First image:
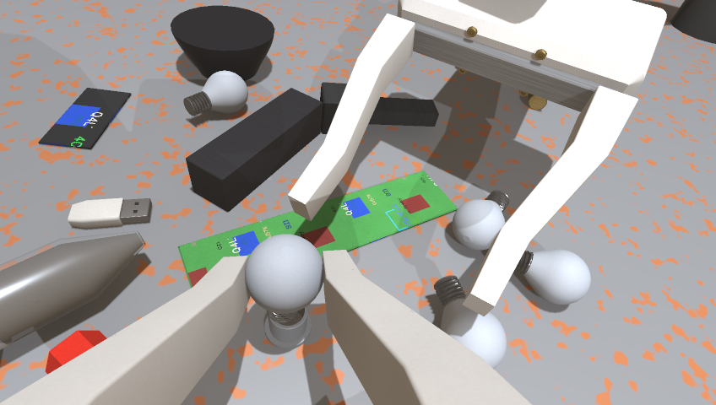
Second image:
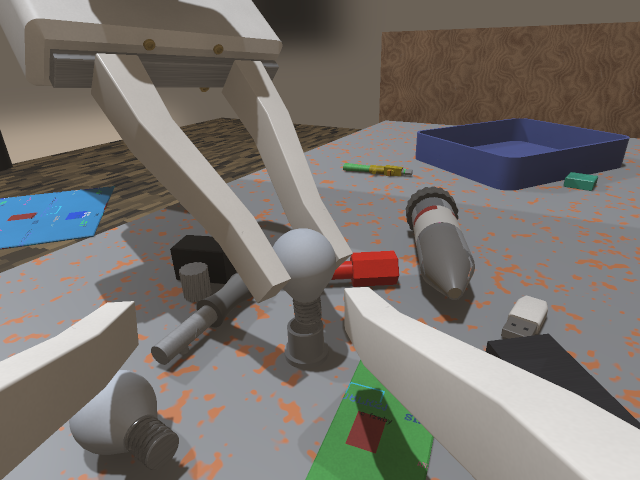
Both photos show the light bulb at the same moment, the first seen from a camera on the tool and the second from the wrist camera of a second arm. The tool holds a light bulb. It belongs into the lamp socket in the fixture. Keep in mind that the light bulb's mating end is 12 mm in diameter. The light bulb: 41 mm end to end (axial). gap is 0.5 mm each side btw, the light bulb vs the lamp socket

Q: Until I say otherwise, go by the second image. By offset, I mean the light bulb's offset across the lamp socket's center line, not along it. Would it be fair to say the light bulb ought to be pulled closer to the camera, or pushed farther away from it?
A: pulled
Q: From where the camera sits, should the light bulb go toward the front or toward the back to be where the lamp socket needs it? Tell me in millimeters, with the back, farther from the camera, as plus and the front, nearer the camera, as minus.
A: -2 mm
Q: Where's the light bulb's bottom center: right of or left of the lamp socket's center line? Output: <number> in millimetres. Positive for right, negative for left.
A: 2
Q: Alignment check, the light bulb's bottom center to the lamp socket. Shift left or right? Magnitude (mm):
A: left, 2 mm
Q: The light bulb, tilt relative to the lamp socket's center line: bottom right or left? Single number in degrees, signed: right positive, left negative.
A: 2.6
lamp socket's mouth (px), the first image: x=288, y=310
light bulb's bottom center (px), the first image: x=282, y=309
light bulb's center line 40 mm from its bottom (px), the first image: x=287, y=253
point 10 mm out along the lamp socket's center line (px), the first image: x=288, y=298
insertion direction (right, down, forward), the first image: [-0.14, 0.67, 0.73]
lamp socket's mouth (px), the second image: x=305, y=324
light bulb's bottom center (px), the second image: x=308, y=317
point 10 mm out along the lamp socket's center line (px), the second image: x=304, y=305
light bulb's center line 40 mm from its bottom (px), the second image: x=299, y=233
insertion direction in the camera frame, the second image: [0.03, 0.90, 0.43]
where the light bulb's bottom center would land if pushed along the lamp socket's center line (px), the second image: x=308, y=321
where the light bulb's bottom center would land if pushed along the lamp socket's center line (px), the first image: x=282, y=311
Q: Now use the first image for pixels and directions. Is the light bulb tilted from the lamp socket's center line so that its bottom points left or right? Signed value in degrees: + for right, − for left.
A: -2.4
